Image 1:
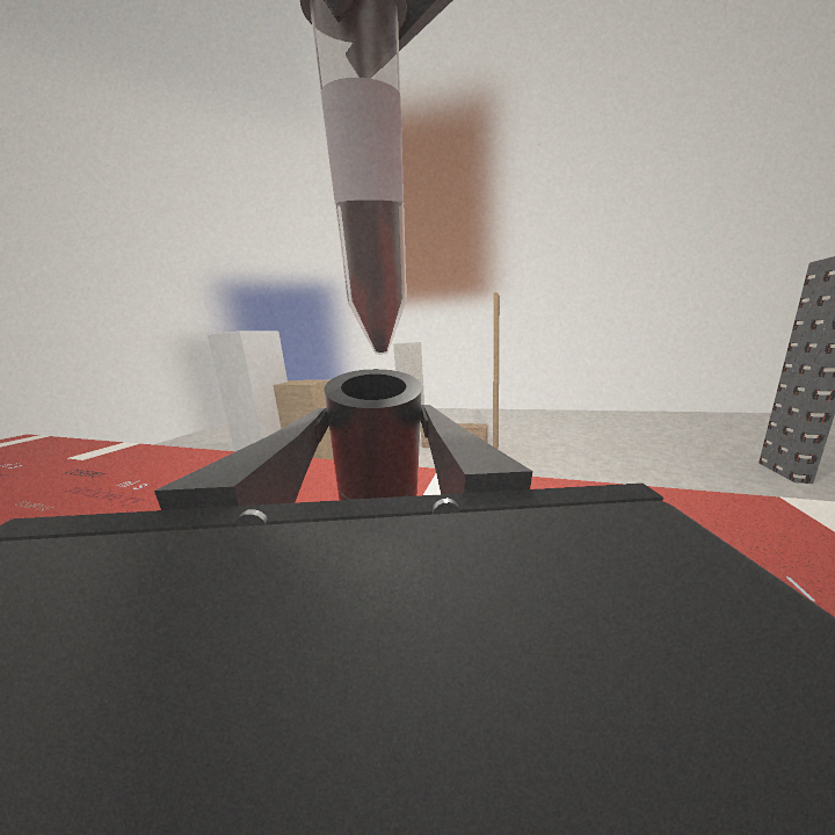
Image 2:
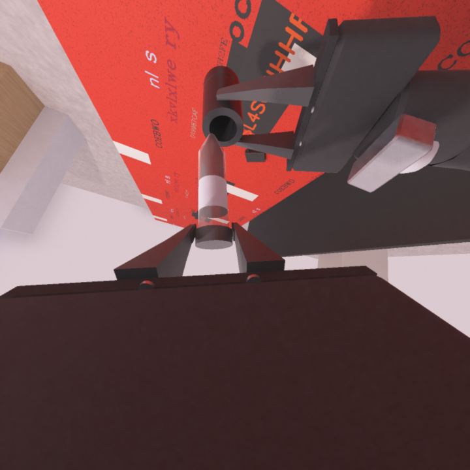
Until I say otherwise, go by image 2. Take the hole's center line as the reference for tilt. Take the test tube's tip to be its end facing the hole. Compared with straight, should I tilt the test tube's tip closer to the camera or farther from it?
Farther from the camera.
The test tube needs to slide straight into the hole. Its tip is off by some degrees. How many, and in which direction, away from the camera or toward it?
2.7 degrees, toward the camera.
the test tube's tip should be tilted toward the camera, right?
no
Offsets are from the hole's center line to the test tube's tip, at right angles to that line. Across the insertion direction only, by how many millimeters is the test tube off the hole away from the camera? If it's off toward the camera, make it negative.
-1.4 mm
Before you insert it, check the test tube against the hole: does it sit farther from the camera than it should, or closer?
Closer
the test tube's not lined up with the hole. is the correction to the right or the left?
to the right
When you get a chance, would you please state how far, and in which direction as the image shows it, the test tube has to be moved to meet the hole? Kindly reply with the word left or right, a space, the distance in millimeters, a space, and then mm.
right 11.2 mm
